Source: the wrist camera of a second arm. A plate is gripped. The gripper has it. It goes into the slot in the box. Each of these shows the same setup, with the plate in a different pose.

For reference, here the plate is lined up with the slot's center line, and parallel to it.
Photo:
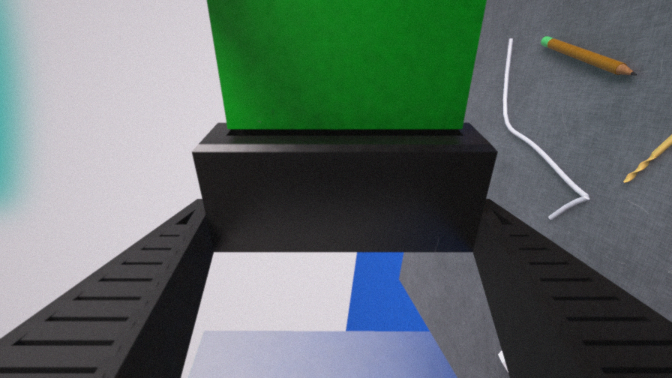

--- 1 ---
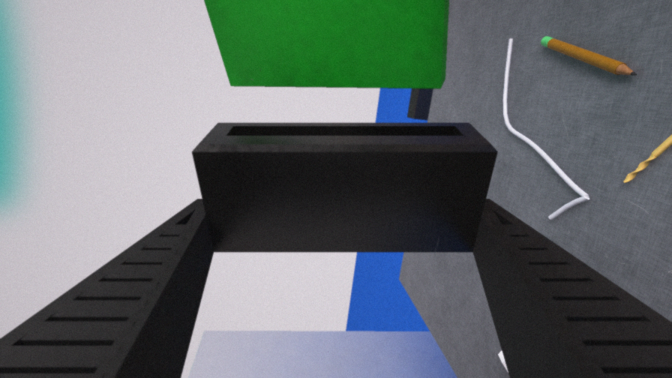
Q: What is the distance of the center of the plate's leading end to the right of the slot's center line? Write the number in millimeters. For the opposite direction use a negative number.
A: -4.5
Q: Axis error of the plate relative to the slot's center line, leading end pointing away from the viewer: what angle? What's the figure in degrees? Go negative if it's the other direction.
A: 5
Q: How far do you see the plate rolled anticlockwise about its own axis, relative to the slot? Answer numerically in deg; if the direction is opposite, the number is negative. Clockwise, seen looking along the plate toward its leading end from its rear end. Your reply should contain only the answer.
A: -24
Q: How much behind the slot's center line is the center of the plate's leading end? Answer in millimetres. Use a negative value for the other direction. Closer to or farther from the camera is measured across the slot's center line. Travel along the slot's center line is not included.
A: 6.3
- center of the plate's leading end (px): (327, 83)
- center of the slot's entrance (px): (344, 130)

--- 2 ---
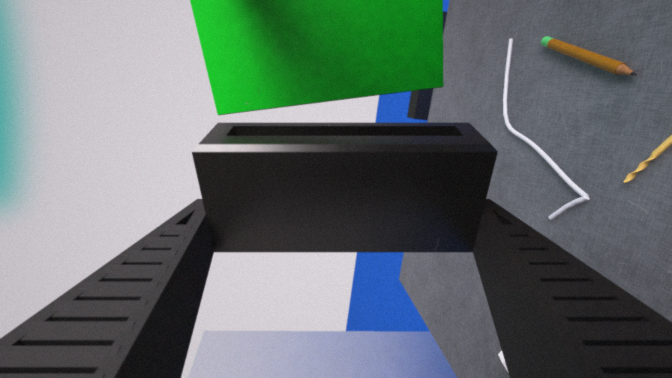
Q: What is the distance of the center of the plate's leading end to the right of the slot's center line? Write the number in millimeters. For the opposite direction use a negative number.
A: -4.0
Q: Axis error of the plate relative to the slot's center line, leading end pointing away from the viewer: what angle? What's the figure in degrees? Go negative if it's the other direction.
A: -9
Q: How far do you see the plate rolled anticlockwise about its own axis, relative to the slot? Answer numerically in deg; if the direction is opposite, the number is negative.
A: 1
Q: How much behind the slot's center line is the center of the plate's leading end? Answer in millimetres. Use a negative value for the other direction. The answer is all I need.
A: 6.1
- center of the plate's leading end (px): (329, 100)
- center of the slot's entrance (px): (344, 130)

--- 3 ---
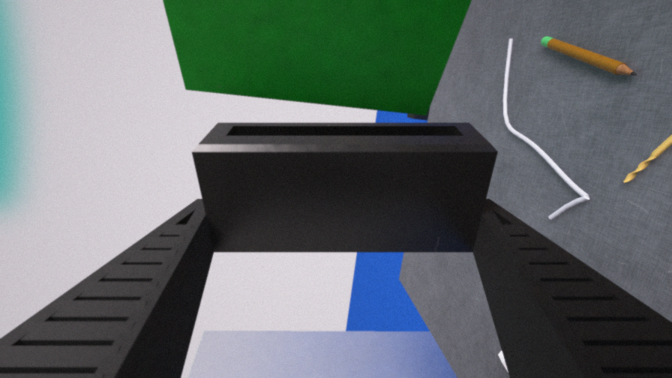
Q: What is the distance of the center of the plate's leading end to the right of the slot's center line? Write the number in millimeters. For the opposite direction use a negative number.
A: -8.7
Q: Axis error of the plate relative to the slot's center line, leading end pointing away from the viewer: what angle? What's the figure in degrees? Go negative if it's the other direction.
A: 21
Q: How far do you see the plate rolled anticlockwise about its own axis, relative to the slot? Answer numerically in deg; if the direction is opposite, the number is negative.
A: 0
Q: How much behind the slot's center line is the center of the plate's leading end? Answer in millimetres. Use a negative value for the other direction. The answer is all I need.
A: 1.2
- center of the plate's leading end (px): (309, 96)
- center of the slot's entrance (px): (344, 130)

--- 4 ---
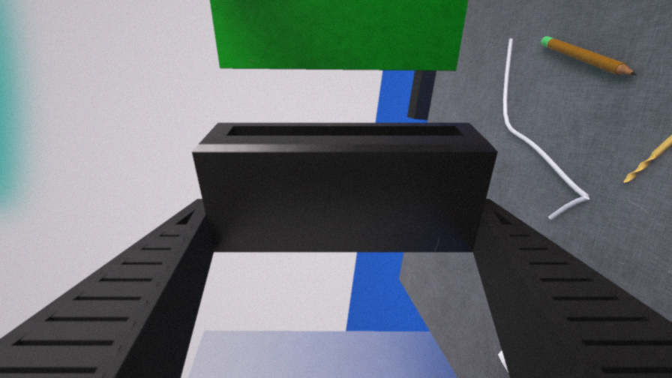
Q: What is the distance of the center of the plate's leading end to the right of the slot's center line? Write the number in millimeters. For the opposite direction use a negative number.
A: -1.8
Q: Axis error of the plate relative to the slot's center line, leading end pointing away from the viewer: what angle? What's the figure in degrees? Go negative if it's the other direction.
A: -1
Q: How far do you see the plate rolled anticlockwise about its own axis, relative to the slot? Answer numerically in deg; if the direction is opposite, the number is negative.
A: 0
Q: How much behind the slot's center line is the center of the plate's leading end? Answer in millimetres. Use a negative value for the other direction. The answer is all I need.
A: 6.6
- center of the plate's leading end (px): (338, 67)
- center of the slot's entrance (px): (344, 130)

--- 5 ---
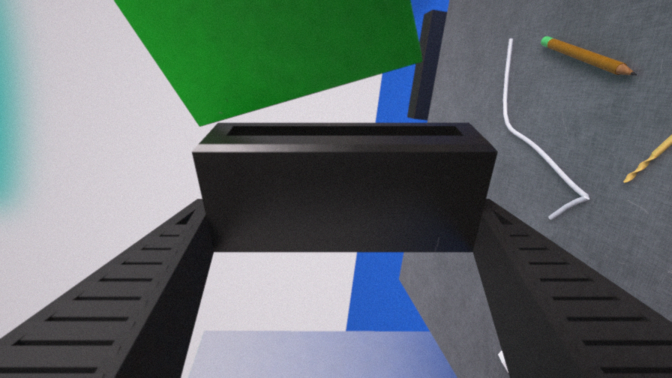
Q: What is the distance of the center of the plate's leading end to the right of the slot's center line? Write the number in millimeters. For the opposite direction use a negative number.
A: -10.8
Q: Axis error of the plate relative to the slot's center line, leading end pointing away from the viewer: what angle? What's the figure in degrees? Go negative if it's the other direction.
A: 8
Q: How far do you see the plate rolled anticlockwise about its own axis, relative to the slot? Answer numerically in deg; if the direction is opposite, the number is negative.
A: -10
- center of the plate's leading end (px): (300, 92)
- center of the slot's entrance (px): (344, 130)

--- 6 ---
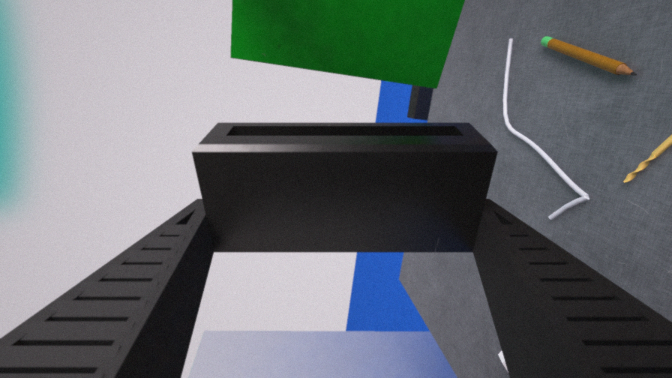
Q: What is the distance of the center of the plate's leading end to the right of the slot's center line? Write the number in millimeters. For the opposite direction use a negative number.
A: -1.5
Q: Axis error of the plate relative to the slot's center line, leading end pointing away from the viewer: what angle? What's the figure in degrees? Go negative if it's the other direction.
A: -1
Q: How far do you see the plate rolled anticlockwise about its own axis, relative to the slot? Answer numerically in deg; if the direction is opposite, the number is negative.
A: 11
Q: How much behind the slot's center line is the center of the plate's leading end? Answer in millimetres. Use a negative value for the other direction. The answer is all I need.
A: 15.4
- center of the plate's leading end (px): (339, 72)
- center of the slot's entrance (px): (344, 130)

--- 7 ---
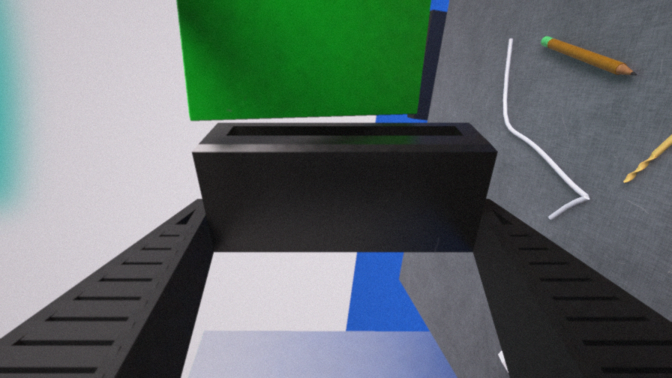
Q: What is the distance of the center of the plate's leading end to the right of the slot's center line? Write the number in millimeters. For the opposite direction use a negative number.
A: -7.6
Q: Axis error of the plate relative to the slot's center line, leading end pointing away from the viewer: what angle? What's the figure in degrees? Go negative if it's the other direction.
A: -8
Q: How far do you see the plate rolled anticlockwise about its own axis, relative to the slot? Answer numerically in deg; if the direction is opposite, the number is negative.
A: 24
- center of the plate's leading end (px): (314, 115)
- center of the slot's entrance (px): (344, 130)
